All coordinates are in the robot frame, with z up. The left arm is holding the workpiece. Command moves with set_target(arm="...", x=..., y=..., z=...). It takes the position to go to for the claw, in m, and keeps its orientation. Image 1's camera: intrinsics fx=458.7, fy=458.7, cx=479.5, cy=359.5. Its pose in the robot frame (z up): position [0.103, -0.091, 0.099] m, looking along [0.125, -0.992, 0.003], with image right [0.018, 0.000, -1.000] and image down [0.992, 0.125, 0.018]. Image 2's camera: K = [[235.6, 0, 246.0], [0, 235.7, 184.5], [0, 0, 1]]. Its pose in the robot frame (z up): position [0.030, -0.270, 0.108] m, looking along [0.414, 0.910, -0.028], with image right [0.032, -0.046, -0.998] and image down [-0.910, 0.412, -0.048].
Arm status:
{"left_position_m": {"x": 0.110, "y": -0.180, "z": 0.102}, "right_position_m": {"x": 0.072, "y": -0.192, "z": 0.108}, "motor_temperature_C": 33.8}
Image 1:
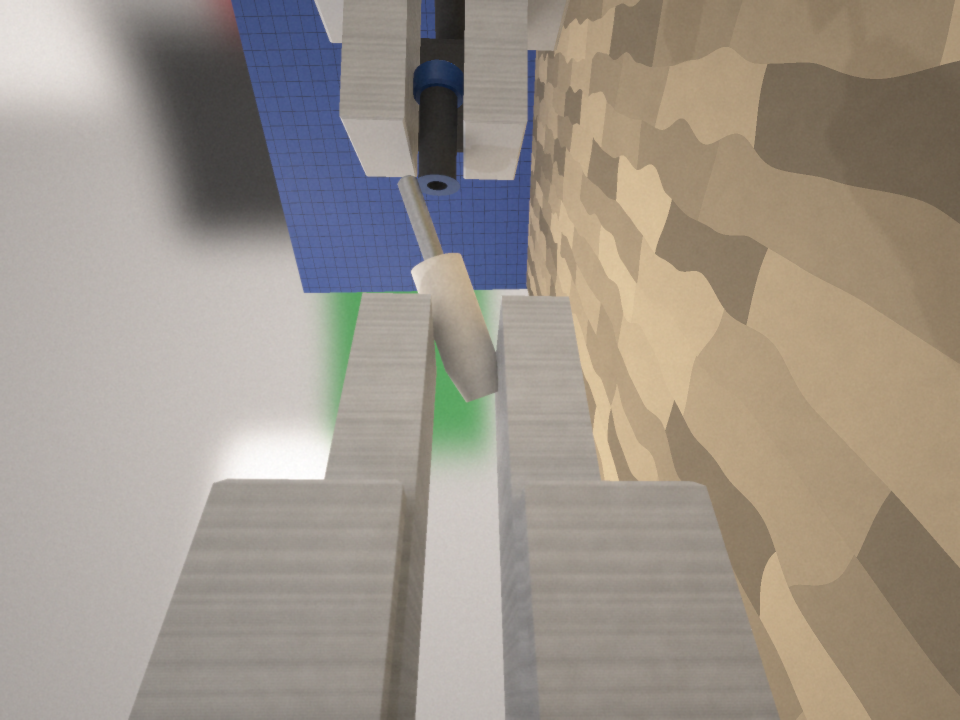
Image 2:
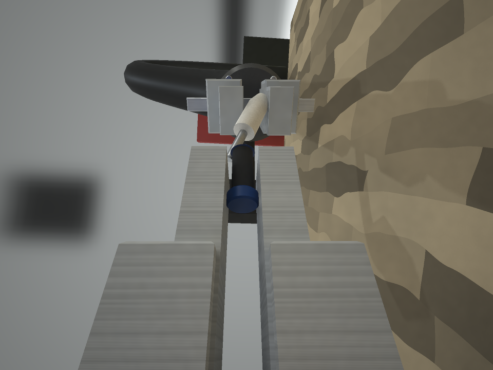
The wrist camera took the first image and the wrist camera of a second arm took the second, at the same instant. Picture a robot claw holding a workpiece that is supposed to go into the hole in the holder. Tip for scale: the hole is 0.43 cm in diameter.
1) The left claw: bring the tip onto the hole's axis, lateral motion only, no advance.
set_target(arm="left", x=0.111, y=-0.186, z=0.097)
